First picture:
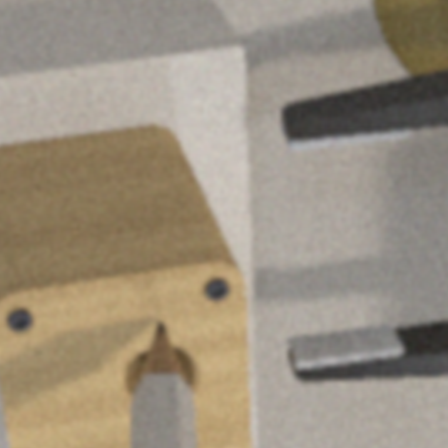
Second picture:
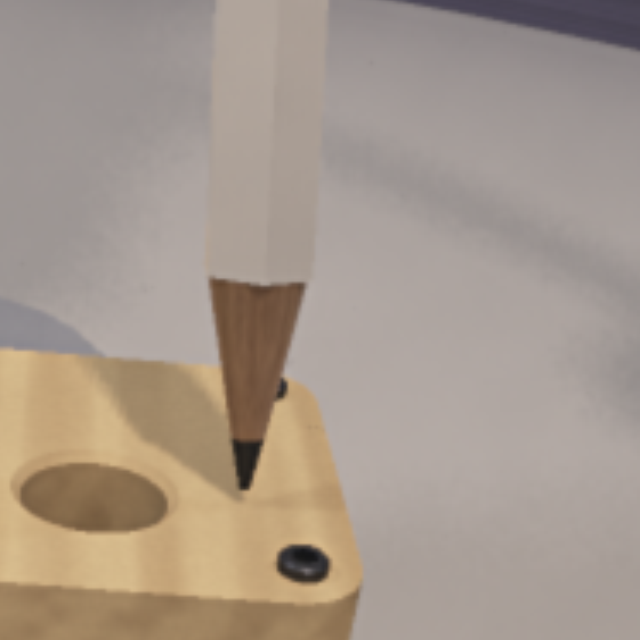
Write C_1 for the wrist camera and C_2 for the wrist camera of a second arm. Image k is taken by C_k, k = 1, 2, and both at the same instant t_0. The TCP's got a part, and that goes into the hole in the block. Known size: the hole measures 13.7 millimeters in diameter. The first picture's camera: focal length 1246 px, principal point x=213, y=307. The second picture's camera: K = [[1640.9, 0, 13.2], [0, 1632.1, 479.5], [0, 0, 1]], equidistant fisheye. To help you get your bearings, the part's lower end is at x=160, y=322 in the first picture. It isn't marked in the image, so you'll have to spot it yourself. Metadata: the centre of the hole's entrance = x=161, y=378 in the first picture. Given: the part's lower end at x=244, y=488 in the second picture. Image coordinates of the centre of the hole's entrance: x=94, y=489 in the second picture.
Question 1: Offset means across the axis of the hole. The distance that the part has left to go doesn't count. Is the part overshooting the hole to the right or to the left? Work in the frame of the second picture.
right
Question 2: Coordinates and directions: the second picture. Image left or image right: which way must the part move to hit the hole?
Image left
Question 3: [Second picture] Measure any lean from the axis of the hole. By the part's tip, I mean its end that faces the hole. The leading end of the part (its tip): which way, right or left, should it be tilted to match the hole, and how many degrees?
Left, 4°
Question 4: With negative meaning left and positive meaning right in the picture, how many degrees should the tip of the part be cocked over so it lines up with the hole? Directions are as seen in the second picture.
-4°
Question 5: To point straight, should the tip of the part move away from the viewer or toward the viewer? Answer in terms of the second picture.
away
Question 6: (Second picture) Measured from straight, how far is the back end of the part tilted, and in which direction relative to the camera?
10°, away from the camera
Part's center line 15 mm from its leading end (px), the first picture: x=162, y=375
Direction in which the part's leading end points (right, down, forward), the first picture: [-0.05, -0.59, 0.81]
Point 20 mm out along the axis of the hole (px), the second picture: x=115, y=288
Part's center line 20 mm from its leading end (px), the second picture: x=257, y=274
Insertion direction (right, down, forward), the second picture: [-0.07, 0.87, 0.49]
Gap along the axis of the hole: 1.6 mm
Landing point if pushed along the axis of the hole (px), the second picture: x=242, y=504
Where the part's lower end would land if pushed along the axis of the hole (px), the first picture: x=159, y=317
